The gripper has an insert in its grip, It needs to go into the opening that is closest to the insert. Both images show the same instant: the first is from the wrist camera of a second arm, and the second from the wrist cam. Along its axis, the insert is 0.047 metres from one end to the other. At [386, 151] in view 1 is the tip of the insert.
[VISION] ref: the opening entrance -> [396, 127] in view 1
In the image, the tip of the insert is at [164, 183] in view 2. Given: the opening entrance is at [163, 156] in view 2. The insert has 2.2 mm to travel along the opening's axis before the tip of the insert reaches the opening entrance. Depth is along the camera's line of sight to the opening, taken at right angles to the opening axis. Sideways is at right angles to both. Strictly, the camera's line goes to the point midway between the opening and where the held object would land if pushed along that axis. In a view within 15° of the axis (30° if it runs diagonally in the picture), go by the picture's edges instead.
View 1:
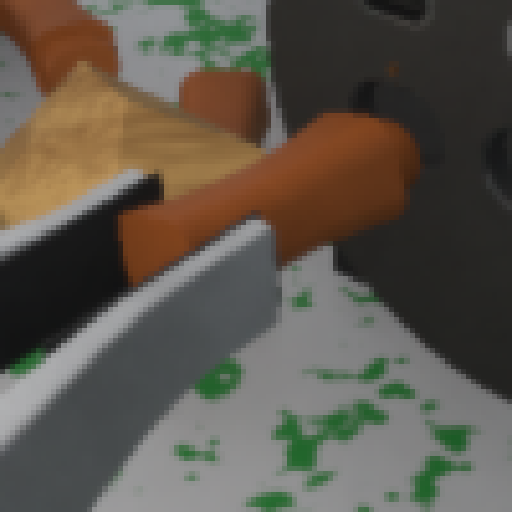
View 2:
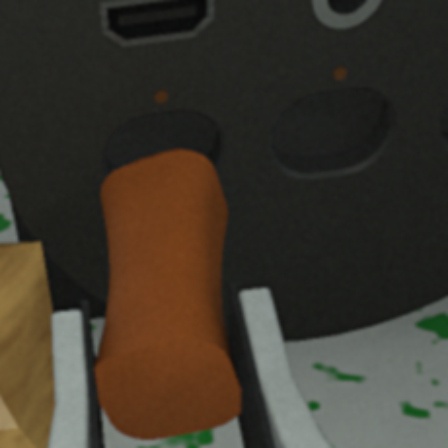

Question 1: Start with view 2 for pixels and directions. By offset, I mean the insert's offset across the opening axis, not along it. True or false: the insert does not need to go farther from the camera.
True
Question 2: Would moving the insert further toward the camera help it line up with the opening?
Yes
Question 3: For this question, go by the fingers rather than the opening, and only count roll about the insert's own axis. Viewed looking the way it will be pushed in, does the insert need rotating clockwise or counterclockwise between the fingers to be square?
clockwise
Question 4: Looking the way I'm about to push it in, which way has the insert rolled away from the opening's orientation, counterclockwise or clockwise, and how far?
Counterclockwise, 15.1°.
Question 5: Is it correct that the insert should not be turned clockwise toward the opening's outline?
No
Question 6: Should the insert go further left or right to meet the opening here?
right
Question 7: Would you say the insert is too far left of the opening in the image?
Yes
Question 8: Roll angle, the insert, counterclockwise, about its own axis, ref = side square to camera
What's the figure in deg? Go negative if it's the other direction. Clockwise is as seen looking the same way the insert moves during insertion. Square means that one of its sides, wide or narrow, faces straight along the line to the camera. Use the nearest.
+16.6
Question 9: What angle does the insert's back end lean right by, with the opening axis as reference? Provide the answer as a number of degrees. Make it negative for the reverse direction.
-5.6
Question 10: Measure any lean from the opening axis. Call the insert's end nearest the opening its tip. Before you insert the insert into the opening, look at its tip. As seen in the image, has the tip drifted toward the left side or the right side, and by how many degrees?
The right side, 5.6 degrees
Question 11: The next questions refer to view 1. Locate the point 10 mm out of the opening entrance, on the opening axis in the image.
[357, 152]
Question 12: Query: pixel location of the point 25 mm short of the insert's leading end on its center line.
[273, 212]
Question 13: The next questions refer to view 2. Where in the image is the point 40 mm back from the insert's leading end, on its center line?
[166, 356]
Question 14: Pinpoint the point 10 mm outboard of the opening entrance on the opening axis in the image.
[170, 192]
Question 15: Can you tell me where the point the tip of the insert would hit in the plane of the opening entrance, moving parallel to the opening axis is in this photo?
[162, 175]
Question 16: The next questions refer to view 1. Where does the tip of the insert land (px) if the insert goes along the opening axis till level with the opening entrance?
[395, 146]
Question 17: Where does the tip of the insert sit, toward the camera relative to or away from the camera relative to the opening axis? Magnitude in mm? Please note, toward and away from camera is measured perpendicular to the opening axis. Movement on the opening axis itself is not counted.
away, 2.6 mm
